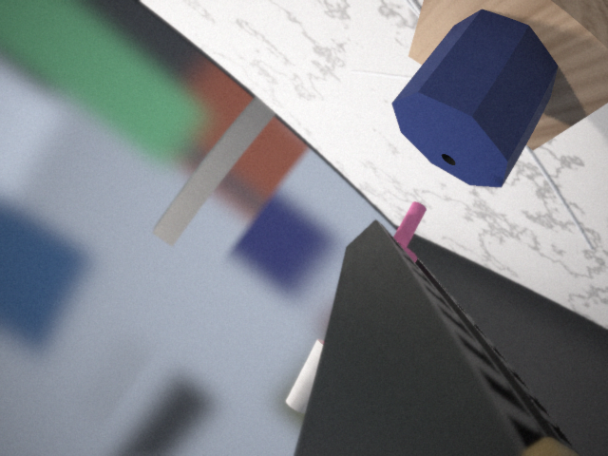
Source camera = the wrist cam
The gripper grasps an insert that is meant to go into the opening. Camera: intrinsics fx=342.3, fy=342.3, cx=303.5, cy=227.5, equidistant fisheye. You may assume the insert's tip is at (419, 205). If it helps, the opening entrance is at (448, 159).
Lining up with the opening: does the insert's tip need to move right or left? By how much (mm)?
left, 1 mm
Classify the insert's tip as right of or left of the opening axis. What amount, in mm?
right, 1 mm
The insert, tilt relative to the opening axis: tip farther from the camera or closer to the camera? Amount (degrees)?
farther, 6°
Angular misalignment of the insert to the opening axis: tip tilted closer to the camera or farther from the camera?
farther
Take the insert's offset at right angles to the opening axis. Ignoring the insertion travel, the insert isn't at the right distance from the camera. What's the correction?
Move it farther from the camera.
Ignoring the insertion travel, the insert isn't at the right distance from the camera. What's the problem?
It's too close to the camera.
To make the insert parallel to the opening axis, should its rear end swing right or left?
left
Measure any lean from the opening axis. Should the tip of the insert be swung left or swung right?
It should be swung right.
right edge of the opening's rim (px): (455, 164)
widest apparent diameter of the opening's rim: 17 px
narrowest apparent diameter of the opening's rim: 7 px
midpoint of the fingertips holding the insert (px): (383, 252)
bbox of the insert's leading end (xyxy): [412, 201, 426, 210]
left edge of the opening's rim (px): (441, 154)
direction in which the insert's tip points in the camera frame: [0.53, -0.84, 0.13]
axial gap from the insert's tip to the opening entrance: 19 mm
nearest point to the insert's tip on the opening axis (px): (415, 206)
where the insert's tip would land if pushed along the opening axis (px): (453, 157)
